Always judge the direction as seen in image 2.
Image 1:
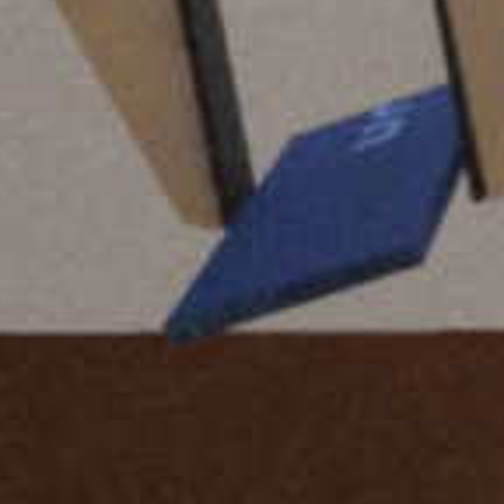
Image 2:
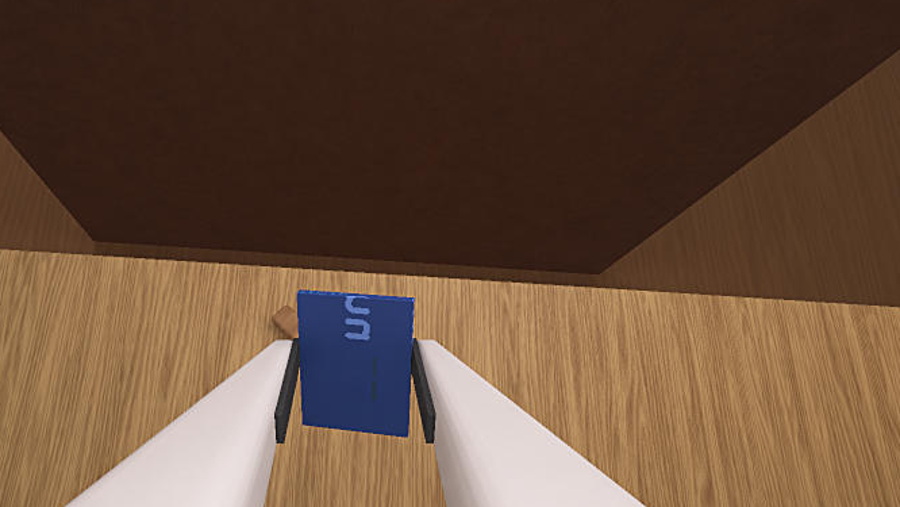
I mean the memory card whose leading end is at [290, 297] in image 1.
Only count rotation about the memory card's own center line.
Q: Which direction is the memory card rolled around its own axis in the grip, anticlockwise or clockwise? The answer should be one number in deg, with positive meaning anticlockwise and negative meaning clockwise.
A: -11.9

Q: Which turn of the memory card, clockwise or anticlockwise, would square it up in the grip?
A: Anticlockwise

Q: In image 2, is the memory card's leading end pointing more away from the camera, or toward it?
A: Away
